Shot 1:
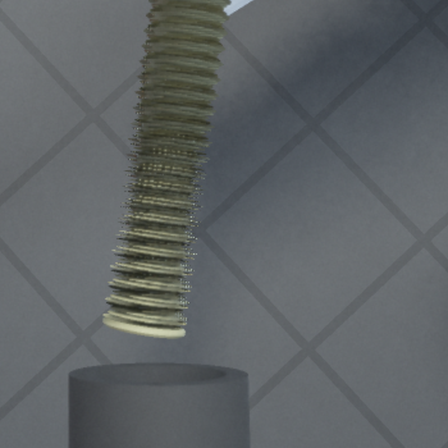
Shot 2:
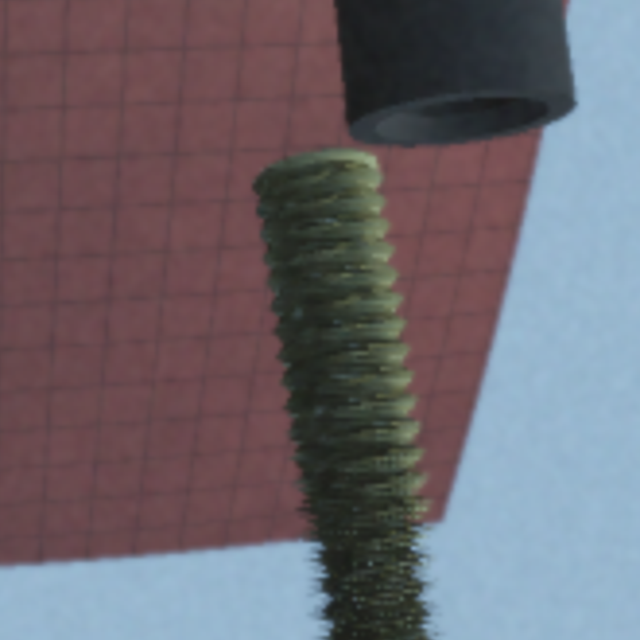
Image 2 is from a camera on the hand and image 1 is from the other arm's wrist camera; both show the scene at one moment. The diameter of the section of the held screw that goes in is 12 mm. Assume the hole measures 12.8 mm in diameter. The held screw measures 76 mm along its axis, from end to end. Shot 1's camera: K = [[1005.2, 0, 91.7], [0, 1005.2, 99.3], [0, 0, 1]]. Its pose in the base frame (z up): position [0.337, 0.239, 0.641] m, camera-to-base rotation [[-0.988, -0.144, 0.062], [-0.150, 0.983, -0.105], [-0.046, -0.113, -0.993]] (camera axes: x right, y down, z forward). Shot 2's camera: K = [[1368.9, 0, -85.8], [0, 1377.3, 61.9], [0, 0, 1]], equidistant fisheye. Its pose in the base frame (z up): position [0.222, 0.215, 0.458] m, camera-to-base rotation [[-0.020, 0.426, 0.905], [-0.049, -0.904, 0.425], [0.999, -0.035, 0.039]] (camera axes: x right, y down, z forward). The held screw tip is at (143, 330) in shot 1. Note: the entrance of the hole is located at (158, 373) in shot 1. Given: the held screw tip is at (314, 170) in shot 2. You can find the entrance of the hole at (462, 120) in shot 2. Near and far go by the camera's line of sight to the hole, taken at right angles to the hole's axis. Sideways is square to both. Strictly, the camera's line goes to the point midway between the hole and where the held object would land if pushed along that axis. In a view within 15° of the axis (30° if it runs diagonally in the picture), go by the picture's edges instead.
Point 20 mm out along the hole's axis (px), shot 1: (156, 210)
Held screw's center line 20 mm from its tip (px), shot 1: (163, 187)
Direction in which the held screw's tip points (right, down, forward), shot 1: [-0.15, 0.98, -0.10]
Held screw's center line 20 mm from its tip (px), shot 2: (347, 387)
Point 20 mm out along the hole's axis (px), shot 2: (482, 336)
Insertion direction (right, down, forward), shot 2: [-0.02, -0.96, 0.28]
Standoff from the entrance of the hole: 3.9 mm
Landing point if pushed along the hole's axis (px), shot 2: (310, 127)
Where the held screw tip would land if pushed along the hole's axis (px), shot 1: (143, 359)
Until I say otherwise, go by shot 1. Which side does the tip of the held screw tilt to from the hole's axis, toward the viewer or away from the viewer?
Away
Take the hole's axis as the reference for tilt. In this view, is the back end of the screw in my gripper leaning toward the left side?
No
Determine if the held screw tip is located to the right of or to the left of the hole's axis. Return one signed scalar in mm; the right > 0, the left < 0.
-1.9
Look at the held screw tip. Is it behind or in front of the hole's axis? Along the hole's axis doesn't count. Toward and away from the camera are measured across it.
Behind
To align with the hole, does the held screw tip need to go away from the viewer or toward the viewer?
Toward
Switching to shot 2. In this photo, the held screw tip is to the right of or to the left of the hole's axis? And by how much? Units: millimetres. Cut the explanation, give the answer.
14.2 mm left
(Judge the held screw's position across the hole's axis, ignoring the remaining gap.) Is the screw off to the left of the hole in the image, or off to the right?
It's off to the left.
